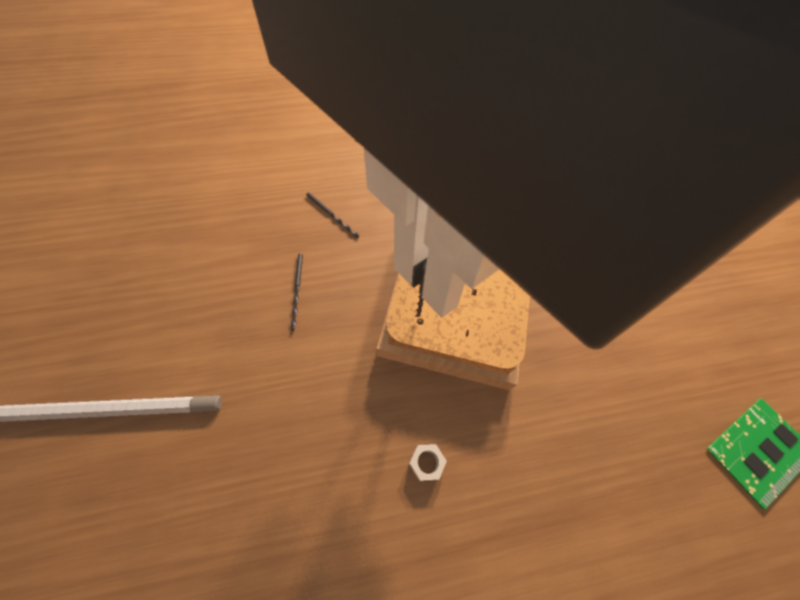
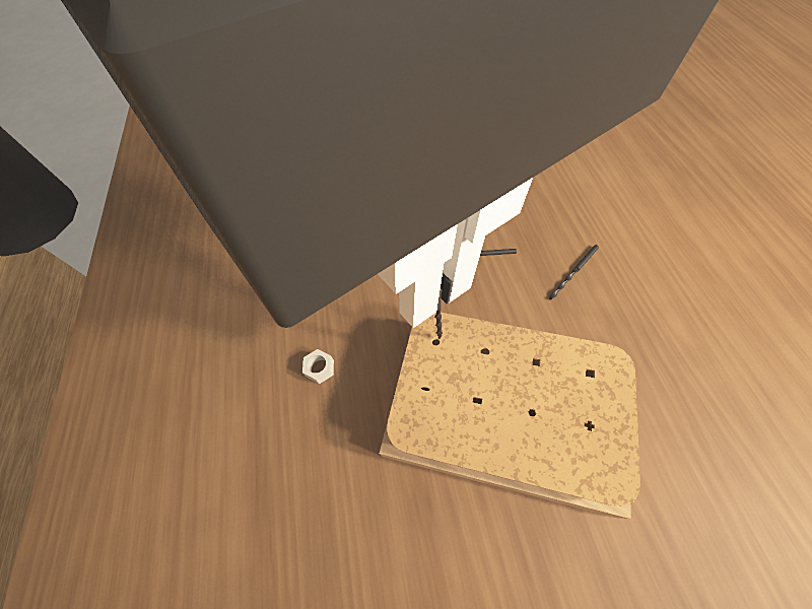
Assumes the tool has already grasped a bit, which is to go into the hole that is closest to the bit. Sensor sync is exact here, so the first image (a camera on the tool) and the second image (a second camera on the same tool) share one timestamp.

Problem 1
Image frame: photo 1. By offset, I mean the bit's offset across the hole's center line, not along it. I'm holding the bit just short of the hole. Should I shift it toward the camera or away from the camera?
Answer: I should shift it toward the camera.
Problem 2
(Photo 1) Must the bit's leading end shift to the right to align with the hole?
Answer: yes
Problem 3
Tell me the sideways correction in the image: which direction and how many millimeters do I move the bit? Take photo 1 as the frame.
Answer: Right, 2.1 mm
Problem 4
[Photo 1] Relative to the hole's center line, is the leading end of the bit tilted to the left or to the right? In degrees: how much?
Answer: 1° right
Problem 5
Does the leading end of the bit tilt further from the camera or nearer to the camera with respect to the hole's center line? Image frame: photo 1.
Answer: further
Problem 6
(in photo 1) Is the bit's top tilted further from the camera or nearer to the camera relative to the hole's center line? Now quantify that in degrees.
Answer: 4° nearer
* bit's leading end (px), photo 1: (417, 315)
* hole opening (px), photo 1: (420, 321)
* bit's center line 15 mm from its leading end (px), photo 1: (419, 305)
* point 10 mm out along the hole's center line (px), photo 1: (422, 313)
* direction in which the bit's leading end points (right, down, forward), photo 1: [0.00, 0.40, 0.91]
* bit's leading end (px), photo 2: (439, 336)
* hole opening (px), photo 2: (435, 341)
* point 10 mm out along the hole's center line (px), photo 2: (436, 334)
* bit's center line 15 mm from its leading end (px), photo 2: (438, 322)
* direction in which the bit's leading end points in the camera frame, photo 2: [0.11, 0.49, 0.86]
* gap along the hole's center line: 3.4 mm
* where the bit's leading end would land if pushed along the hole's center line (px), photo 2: (439, 338)
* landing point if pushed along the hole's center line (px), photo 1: (417, 318)
